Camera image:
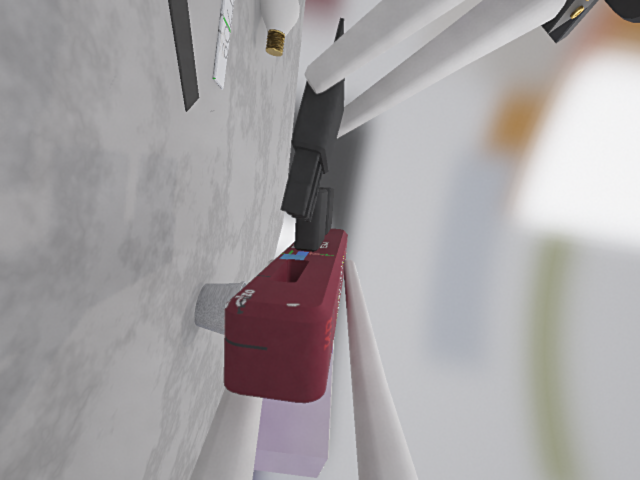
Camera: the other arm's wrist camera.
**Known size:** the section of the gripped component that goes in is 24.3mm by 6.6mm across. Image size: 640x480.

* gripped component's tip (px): (296, 216)
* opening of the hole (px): (291, 269)
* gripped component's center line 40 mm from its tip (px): (329, 90)
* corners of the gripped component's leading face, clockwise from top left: (279, 209), (303, 215), (310, 222), (291, 217)
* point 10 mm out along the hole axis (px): (293, 237)
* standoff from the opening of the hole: 15.8 mm
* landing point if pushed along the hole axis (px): (294, 266)
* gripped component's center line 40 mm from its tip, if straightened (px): (304, 75)
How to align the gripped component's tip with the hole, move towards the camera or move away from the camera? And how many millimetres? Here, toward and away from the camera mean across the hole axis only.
towards, 2.9 mm
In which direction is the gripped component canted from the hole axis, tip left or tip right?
left
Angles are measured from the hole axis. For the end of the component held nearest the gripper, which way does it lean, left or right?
right
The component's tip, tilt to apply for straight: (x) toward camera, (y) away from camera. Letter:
y
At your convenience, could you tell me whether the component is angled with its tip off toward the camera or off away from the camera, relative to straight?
Toward
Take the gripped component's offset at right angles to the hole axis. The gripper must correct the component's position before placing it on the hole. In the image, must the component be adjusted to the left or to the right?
To the left
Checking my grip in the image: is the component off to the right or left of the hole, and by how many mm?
Right, 0.8 mm
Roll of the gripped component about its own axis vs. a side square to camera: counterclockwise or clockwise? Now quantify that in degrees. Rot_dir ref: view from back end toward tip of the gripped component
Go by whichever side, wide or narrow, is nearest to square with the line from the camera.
clockwise, 9°
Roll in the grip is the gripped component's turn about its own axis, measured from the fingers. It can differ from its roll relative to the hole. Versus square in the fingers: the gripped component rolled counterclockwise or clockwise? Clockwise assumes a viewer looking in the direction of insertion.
counterclockwise
